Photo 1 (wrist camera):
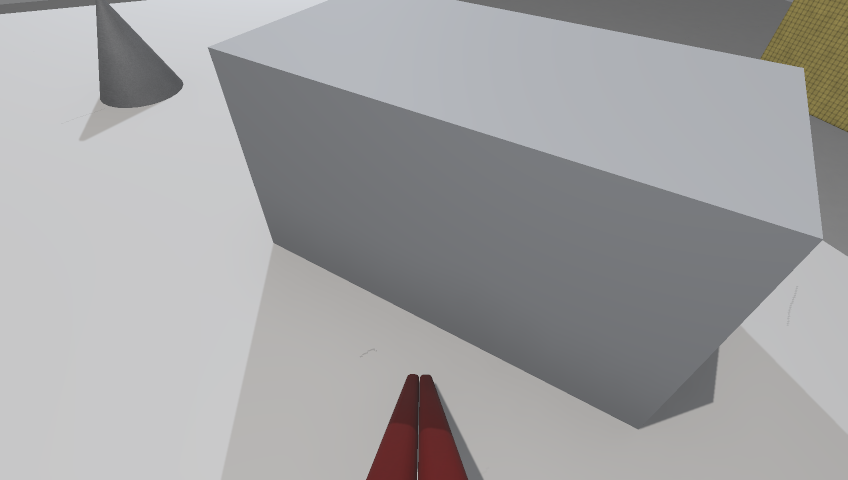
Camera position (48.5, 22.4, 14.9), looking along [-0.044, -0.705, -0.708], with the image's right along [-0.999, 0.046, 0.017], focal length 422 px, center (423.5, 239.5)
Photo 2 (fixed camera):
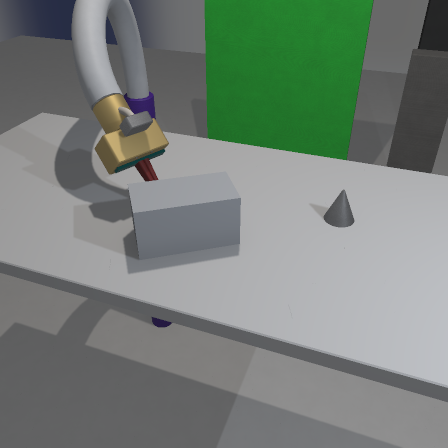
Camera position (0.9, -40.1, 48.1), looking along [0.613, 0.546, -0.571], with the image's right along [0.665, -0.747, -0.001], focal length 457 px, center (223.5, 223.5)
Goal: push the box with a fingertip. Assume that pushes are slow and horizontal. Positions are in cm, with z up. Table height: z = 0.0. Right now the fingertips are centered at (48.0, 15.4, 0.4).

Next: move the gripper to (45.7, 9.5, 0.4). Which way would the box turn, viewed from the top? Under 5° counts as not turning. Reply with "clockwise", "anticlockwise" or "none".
none

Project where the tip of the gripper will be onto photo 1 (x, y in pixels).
(464, 262)

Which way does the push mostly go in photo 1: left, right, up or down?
up

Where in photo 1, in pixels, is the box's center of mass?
(484, 173)
